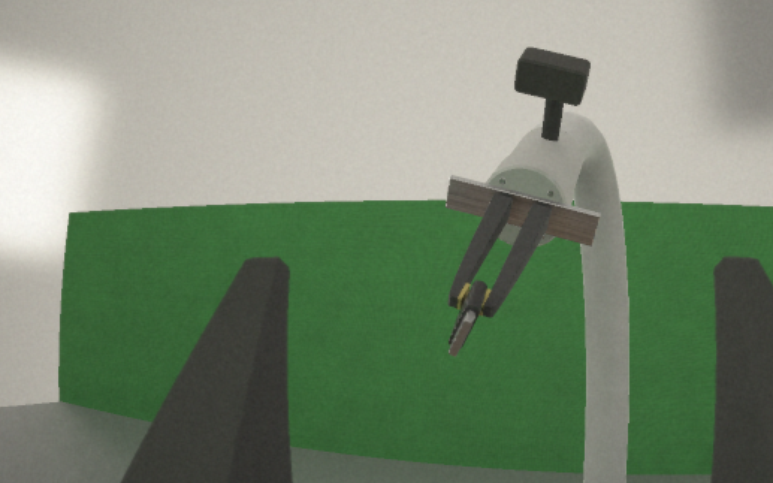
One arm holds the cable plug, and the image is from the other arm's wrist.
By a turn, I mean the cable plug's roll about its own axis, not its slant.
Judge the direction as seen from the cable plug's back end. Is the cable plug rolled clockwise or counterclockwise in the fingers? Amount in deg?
counterclockwise, 14 degrees

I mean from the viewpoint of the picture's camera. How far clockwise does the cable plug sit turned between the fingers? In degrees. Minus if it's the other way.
14
